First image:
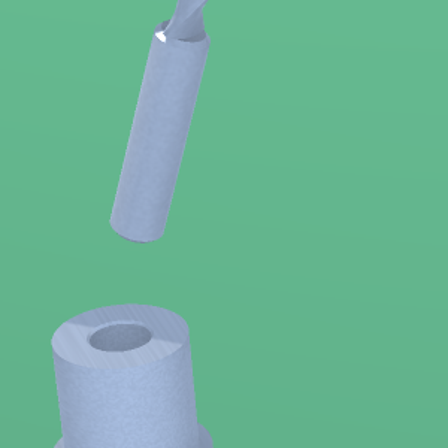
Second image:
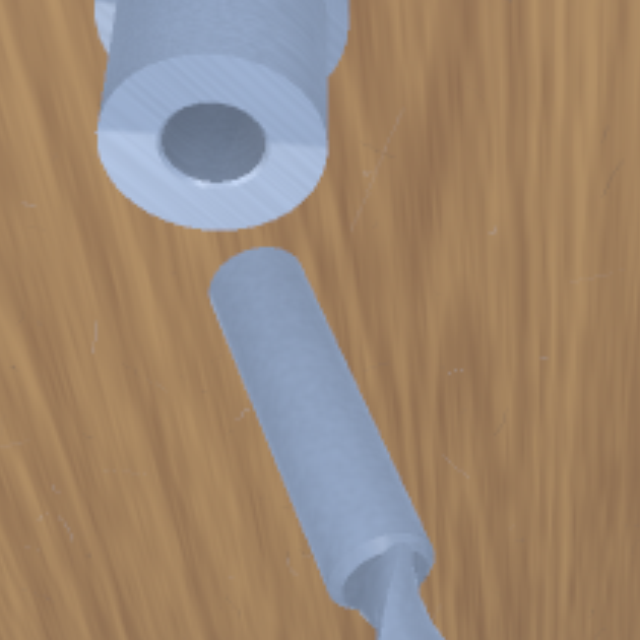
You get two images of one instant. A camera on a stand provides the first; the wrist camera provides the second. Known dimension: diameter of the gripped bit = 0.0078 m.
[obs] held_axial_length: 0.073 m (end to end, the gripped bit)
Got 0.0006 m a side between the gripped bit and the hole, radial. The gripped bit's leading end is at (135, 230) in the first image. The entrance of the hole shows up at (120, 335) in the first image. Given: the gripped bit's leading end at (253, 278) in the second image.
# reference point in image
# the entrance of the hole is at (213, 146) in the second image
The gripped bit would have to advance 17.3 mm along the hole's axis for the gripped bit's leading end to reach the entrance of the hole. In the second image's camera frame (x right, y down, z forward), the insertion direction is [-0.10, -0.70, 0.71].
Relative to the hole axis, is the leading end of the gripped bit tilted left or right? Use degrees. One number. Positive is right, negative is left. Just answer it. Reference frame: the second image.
-18
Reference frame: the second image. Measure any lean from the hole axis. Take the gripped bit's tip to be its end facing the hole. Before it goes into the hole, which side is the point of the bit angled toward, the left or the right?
It's angled toward the left.
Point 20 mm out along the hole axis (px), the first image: (107, 211)
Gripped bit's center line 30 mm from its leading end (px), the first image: (179, 47)
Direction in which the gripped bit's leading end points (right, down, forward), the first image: [-0.23, 0.80, 0.55]
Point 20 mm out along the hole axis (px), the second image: (201, 304)
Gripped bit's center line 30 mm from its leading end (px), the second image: (372, 551)
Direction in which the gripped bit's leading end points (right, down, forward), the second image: [-0.40, -0.65, 0.65]
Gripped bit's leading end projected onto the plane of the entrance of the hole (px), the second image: (260, 143)
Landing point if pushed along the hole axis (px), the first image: (146, 338)
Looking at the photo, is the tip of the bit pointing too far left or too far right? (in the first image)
It's pointing too far left.
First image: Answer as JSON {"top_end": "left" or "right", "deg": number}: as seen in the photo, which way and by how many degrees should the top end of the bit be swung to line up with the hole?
{"top_end": "left", "deg": 16}
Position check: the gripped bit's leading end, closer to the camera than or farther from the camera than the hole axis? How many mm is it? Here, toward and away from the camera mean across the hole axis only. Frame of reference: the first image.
Closer, 1.6 mm
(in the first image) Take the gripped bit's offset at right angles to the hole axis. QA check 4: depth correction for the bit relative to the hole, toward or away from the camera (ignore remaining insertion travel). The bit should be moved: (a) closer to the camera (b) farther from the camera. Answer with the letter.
b
